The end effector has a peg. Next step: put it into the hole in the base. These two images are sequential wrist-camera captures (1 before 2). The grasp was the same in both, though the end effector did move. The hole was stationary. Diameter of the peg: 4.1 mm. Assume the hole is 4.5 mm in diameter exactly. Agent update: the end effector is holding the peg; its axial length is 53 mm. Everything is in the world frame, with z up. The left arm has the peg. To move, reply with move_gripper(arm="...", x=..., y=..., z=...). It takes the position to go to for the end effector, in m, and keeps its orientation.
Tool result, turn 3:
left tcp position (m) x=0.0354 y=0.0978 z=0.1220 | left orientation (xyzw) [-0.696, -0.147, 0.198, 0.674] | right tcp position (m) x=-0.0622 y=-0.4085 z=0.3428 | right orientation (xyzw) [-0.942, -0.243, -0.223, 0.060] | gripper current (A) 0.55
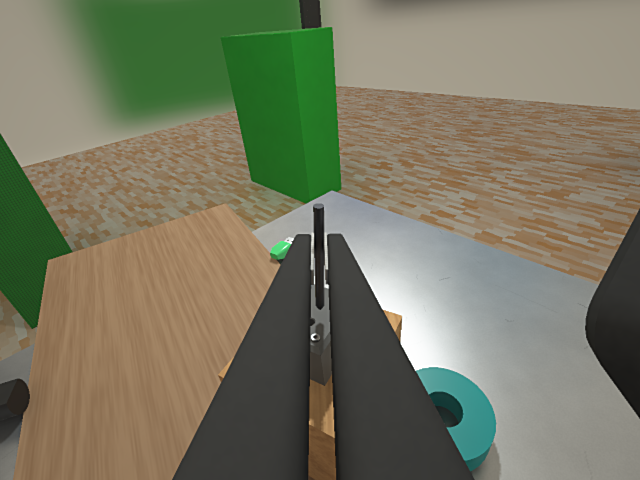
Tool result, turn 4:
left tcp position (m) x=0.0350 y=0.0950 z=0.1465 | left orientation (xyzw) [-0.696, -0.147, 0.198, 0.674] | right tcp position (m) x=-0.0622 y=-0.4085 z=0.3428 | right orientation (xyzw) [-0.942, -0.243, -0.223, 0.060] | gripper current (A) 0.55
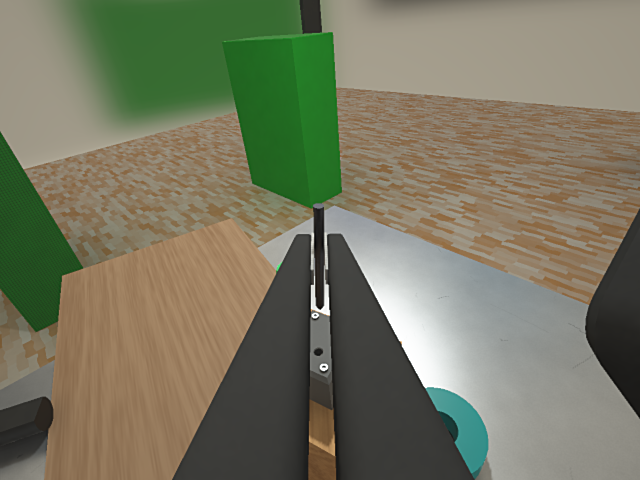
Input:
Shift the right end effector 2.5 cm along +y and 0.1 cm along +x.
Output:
move_gripper(arm="right", x=-0.0612, y=-0.3835, z=0.3428)

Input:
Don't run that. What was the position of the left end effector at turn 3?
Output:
x=0.0354 y=0.0978 z=0.1220
